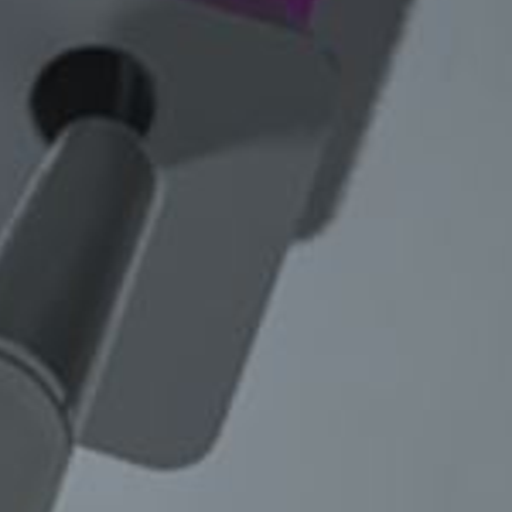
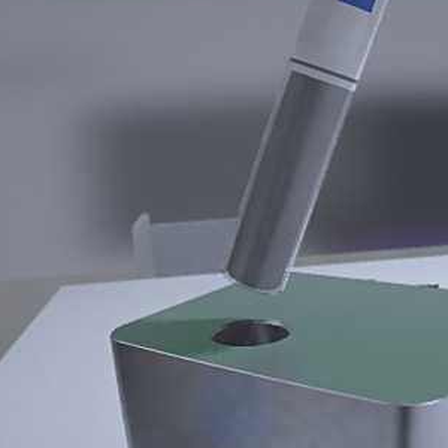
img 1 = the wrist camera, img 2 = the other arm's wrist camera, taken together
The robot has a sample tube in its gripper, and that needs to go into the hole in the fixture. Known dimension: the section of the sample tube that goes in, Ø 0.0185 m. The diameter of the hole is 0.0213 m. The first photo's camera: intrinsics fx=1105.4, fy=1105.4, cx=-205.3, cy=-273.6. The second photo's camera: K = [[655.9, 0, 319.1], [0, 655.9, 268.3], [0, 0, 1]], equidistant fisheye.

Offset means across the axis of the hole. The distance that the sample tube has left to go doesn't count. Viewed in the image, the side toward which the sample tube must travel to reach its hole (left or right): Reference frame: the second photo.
Left

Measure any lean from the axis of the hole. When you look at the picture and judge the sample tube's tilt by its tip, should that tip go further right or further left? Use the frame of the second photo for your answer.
The tip should go further right.

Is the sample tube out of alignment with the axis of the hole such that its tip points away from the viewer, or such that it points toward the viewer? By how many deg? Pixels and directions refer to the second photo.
Away, 6°

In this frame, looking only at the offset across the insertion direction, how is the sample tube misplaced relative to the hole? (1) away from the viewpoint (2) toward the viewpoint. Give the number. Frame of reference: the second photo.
1

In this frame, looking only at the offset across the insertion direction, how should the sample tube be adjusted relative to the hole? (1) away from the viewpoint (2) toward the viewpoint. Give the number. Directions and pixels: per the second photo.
2
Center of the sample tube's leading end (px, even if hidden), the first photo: (108, 167)
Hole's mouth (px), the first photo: (94, 107)
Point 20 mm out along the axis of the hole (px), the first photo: (113, 163)
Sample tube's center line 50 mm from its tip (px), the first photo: (19, 362)
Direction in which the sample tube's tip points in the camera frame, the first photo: [0.47, -0.15, 0.87]
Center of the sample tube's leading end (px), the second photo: (251, 281)
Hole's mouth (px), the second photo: (250, 332)
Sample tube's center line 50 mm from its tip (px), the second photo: (310, 109)
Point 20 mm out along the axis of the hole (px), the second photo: (245, 261)
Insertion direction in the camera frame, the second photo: [0.04, 0.97, 0.23]
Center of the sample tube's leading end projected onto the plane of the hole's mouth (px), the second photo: (254, 327)
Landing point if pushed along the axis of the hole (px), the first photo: (96, 130)
